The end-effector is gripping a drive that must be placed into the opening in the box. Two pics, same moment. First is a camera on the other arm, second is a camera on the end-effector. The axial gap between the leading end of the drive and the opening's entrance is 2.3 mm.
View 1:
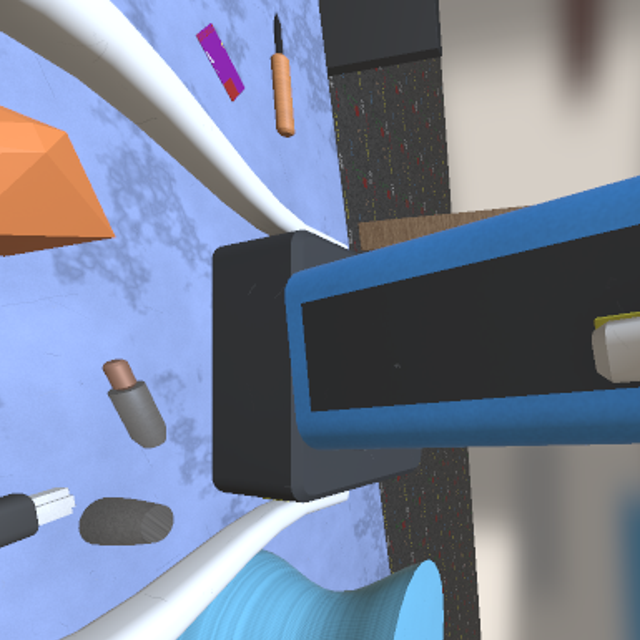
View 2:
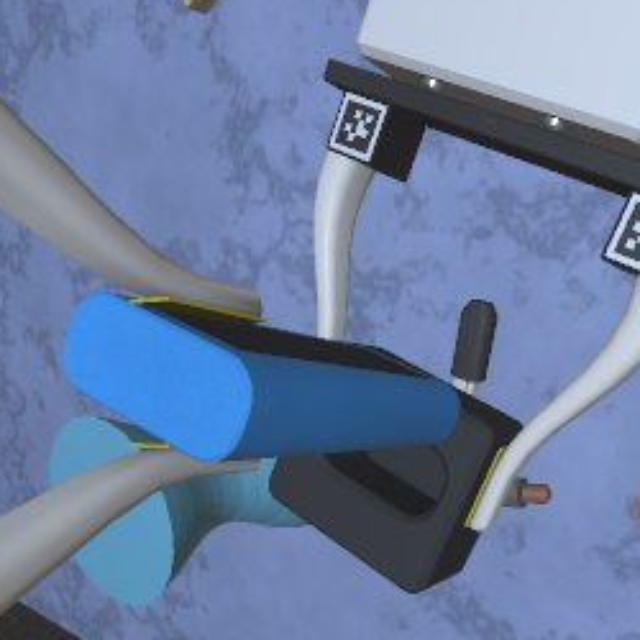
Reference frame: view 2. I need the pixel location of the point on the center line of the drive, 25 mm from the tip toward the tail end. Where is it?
[348, 390]

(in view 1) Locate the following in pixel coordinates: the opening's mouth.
[366, 362]

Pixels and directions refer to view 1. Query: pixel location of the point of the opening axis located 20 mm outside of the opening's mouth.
[433, 359]

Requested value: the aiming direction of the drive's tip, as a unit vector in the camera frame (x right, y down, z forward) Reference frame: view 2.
[0.38, -0.02, 0.92]

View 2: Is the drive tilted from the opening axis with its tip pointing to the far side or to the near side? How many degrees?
far side, 5 degrees

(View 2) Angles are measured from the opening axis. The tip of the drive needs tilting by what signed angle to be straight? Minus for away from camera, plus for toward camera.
+5°

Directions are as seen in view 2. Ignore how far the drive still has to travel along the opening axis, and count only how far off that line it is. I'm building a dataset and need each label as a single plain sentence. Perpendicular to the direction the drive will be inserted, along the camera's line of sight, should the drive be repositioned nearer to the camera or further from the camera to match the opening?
It should be repositioned further from the camera.

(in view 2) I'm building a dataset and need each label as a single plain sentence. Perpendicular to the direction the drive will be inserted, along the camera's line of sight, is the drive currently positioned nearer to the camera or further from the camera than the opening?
It is positioned nearer to the camera.

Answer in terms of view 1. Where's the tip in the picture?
[320, 361]

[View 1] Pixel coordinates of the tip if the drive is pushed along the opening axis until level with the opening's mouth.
[312, 361]

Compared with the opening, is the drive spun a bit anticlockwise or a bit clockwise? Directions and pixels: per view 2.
anticlockwise

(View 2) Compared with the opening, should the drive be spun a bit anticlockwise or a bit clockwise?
clockwise

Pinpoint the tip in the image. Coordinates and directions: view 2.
[395, 394]

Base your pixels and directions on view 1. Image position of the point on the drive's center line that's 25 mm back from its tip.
[414, 347]

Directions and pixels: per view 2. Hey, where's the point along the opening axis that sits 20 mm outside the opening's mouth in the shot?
[334, 463]

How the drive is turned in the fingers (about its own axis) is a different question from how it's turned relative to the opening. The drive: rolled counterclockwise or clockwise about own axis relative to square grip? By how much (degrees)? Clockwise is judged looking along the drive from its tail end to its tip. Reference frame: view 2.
clockwise, 24 degrees

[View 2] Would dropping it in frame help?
Yes

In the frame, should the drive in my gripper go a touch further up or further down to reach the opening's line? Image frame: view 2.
down

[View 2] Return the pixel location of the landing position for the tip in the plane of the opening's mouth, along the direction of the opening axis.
[399, 395]

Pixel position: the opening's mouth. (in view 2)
[376, 458]

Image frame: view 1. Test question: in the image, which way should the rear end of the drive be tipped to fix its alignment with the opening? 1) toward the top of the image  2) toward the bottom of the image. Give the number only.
2

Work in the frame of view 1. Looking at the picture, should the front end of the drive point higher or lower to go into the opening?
higher
